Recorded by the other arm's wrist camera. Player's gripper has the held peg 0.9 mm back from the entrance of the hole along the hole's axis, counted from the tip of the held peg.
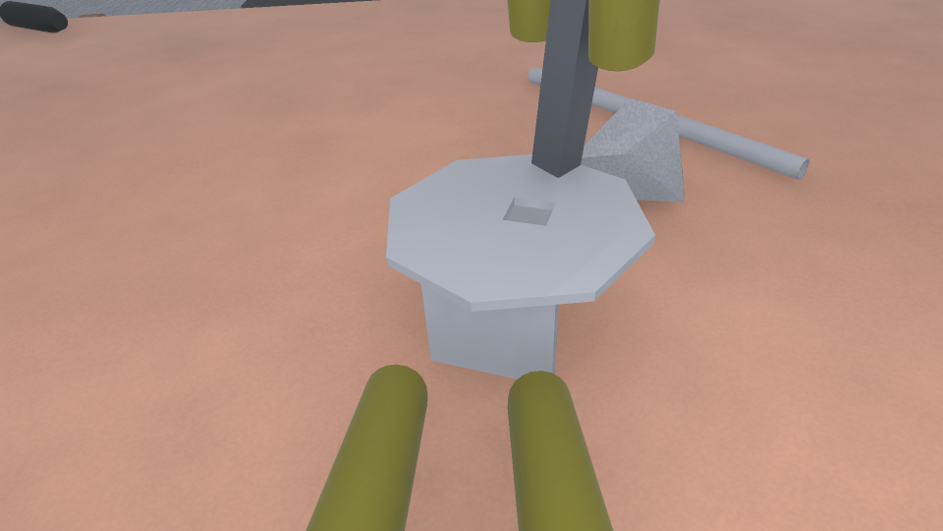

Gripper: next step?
Tilt the held peg's top 5° left and 4° farther from the camera, pivoting on its tip. Twist it 27° counterclockwise, as seen from its top. Move the held peg 5 mm left and 16 mm closer to the camera. Then slide it straight in.
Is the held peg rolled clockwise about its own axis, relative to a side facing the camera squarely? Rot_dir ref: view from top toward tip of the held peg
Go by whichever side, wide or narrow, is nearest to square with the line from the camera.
Yes
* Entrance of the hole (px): (529, 210)
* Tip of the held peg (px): (555, 164)
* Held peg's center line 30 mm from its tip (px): (578, 15)
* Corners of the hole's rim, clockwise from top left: (514, 197), (556, 202), (546, 225), (502, 219)
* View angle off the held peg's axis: 58°
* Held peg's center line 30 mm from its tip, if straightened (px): (561, 11)
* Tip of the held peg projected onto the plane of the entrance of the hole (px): (555, 168)
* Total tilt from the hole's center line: 7°
